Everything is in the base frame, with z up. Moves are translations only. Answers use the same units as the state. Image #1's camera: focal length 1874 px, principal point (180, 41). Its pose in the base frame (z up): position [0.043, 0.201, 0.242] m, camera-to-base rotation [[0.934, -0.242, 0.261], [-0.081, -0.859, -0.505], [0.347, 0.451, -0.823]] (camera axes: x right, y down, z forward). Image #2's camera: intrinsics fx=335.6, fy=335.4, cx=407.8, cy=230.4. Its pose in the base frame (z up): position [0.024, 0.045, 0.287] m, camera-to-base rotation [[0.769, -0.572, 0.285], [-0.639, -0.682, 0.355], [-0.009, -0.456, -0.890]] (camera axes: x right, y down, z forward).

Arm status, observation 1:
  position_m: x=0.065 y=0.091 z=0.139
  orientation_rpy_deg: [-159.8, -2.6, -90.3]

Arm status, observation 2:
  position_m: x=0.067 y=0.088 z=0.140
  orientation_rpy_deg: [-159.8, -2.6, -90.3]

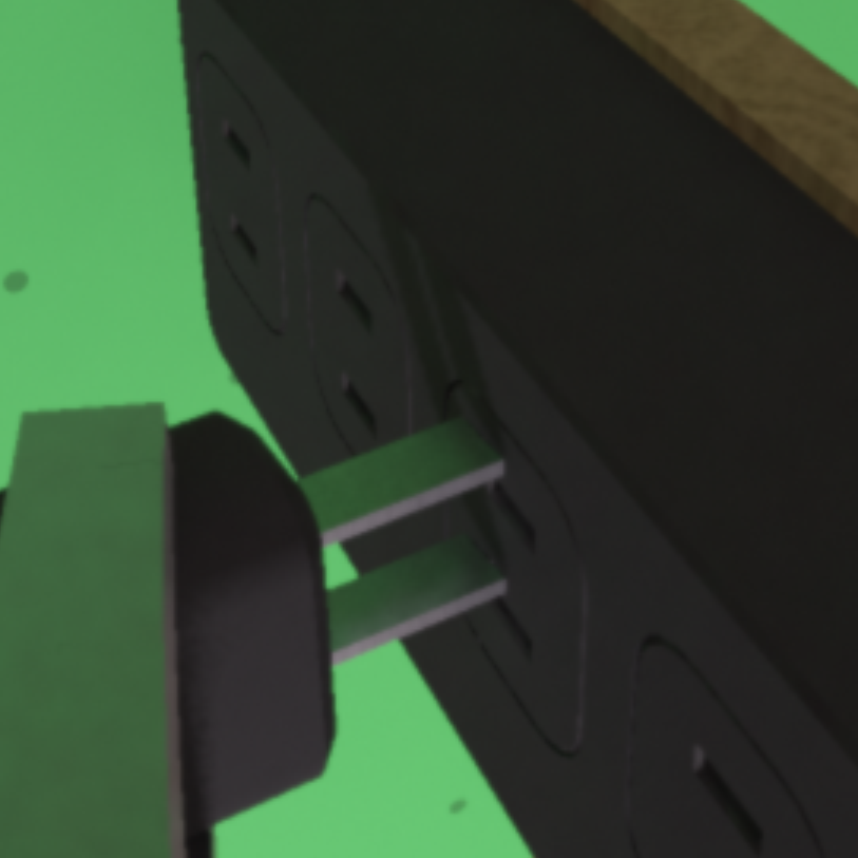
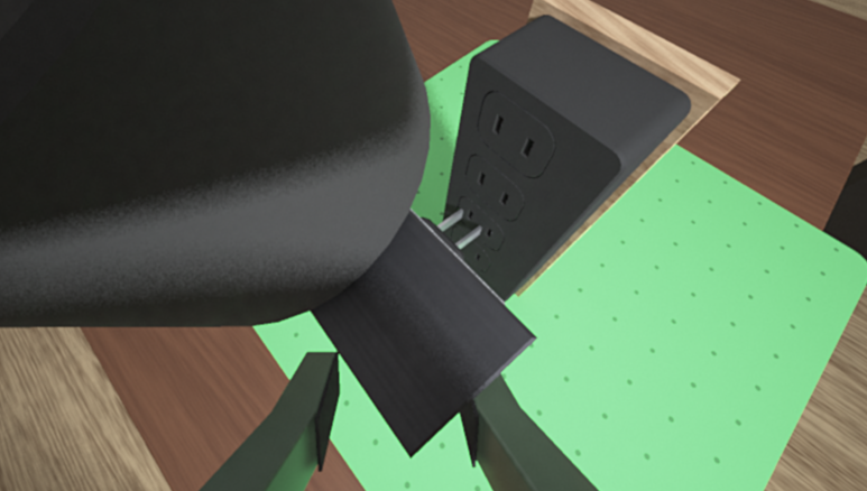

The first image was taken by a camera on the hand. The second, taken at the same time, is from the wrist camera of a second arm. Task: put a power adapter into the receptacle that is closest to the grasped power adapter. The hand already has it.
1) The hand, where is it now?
x=0.067 y=0.088 z=0.140
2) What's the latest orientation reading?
[-159.8, -2.6, -90.3]
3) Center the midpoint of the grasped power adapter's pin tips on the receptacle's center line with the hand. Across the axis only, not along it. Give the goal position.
x=0.067 y=0.083 z=0.143
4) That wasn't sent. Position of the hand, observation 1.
x=0.065 y=0.091 z=0.139
